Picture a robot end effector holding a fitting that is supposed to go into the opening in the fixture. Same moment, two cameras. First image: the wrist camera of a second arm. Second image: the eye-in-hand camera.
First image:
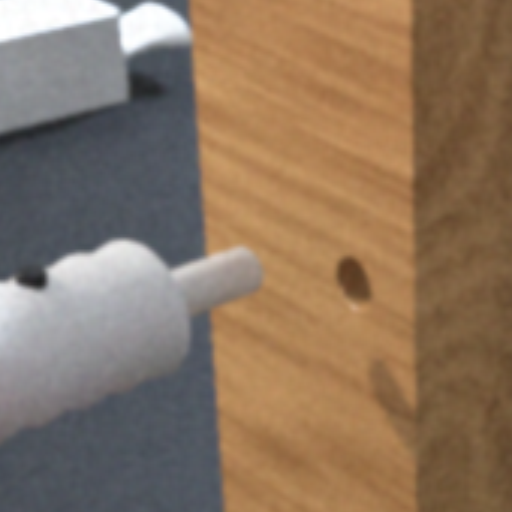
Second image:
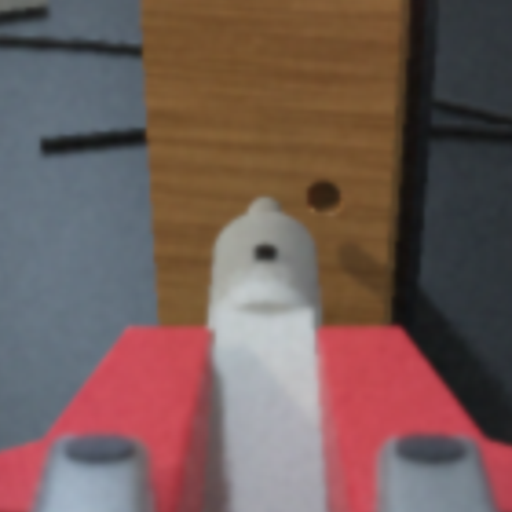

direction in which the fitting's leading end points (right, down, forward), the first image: [0.53, -0.33, 0.78]
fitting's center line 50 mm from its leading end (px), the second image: [264, 405]
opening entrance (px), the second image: [324, 198]
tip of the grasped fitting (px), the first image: [246, 270]
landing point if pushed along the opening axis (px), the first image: [310, 249]
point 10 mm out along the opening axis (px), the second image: [313, 230]

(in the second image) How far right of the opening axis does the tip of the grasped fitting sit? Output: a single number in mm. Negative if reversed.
-7.4

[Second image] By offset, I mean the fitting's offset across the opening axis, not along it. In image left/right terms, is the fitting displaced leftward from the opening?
Yes

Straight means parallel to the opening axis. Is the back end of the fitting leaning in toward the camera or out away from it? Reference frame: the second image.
toward

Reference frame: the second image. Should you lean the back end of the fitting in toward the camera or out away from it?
away
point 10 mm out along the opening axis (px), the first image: [273, 310]
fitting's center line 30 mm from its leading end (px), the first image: [16, 354]
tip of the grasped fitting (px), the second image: [265, 212]
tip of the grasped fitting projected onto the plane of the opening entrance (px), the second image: [276, 187]
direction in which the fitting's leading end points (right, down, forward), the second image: [0.00, -0.44, 0.90]
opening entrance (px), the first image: [353, 283]

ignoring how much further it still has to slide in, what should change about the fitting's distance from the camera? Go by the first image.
make it closer

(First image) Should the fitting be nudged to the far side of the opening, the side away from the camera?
No
